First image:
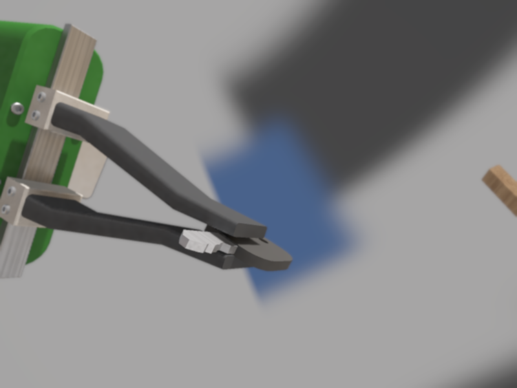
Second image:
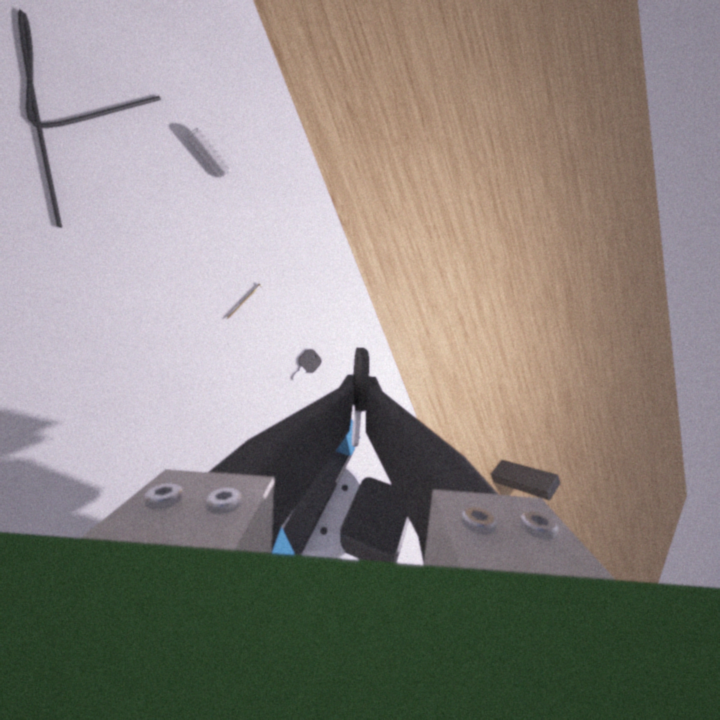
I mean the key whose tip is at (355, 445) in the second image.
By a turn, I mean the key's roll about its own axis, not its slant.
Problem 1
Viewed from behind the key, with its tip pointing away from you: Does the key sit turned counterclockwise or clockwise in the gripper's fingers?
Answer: counterclockwise

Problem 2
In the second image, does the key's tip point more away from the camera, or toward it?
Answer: away
